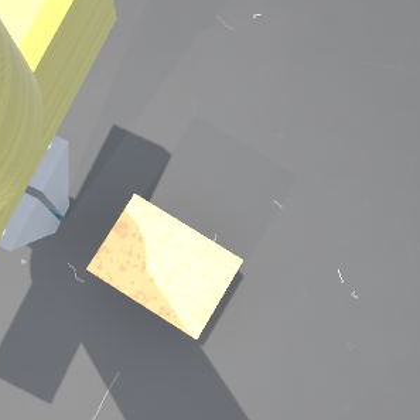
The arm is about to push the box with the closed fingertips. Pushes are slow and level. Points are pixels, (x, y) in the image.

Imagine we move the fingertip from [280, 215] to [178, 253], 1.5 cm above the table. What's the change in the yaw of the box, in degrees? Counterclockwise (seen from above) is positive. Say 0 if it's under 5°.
0
